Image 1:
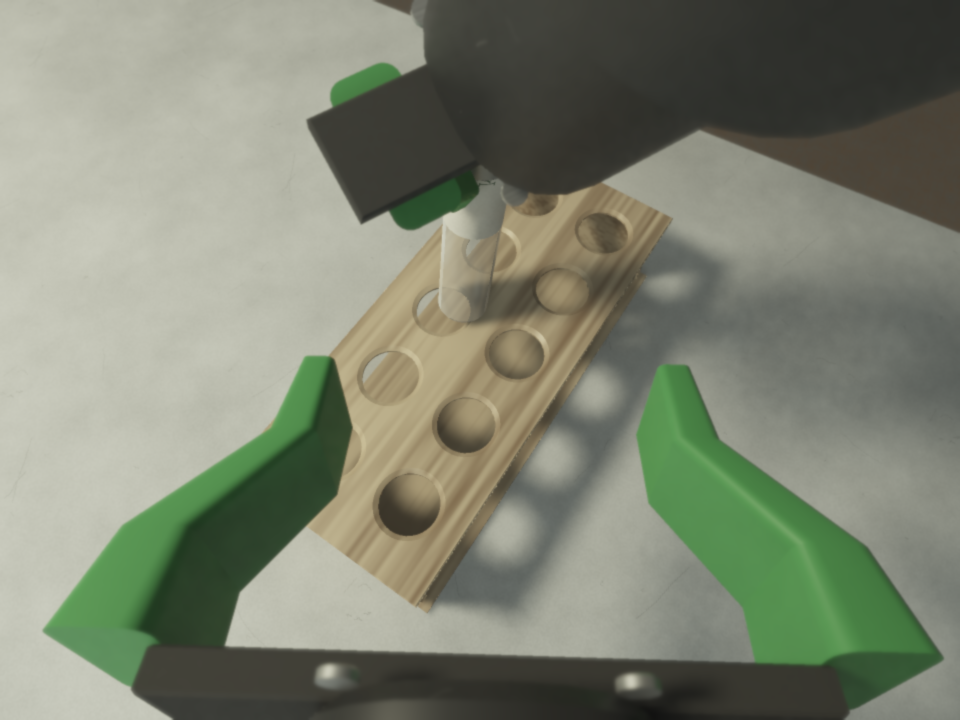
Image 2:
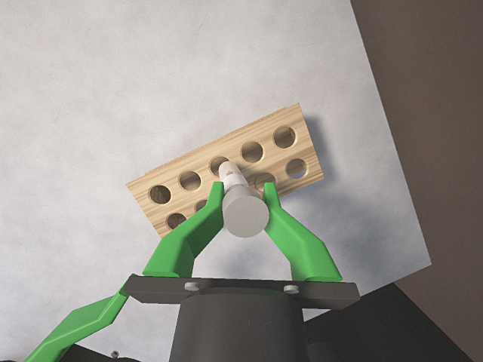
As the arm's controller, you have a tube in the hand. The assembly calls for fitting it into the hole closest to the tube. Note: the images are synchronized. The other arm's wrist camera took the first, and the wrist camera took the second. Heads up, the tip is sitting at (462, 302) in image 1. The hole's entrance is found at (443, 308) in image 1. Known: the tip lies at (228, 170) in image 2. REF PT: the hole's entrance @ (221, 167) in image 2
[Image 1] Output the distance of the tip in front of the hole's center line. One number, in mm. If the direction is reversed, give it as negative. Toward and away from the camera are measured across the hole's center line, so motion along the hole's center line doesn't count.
-0.6

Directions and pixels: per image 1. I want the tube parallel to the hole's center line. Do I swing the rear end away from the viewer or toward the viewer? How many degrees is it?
2.7° toward

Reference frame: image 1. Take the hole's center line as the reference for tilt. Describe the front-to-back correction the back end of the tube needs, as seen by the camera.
Leaning toward the camera

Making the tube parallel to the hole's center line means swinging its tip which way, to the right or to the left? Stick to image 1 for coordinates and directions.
right

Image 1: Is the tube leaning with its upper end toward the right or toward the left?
Its upper end is leaning toward the right.
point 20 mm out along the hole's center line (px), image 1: (440, 279)
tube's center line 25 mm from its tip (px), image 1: (467, 261)
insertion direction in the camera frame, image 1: [-0.01, 0.43, 0.90]
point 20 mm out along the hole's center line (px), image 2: (219, 172)
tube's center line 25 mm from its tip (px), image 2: (231, 177)
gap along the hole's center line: 2.3 mm
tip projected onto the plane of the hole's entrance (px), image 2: (228, 169)
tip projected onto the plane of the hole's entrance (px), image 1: (463, 305)
